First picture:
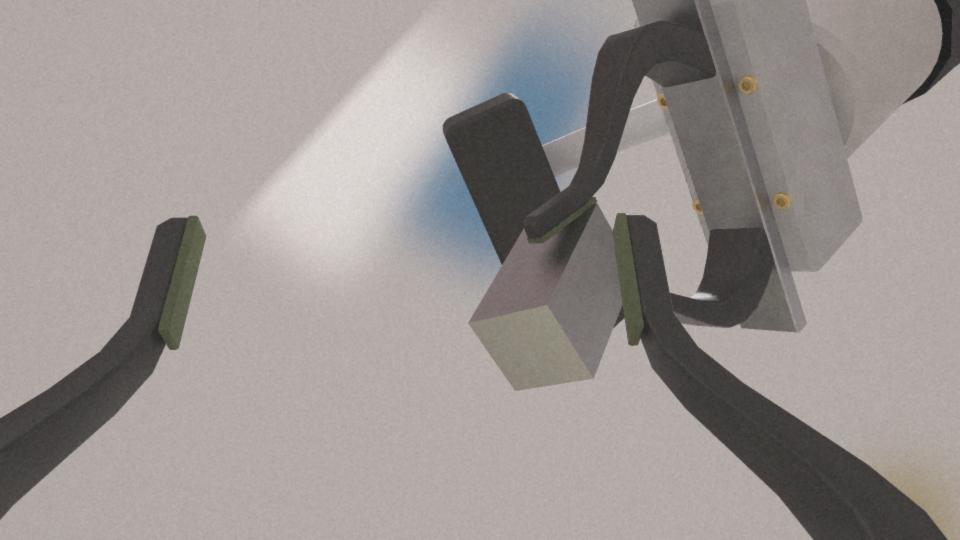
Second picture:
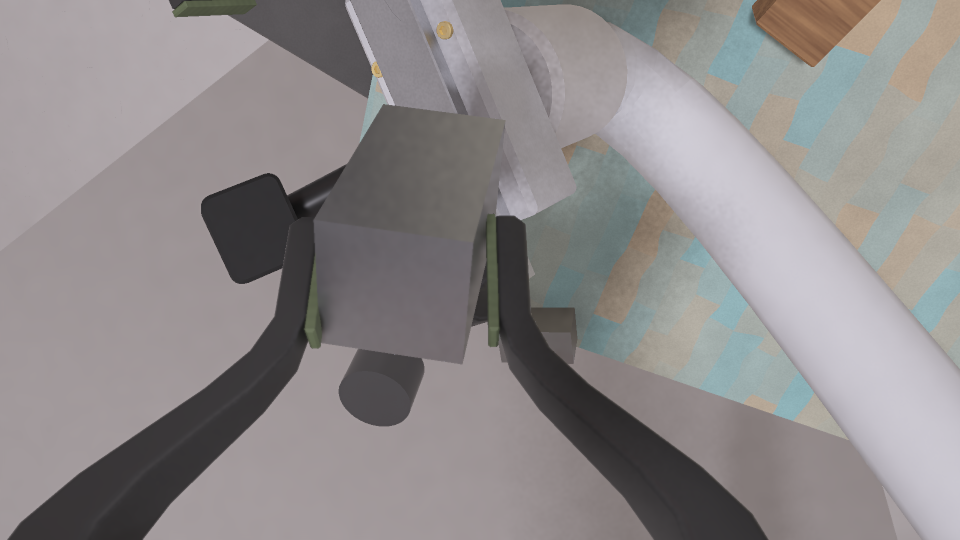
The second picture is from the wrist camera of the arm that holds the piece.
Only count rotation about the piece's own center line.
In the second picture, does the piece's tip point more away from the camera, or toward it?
away

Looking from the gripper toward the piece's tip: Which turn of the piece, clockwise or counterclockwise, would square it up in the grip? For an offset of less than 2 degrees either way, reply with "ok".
counterclockwise
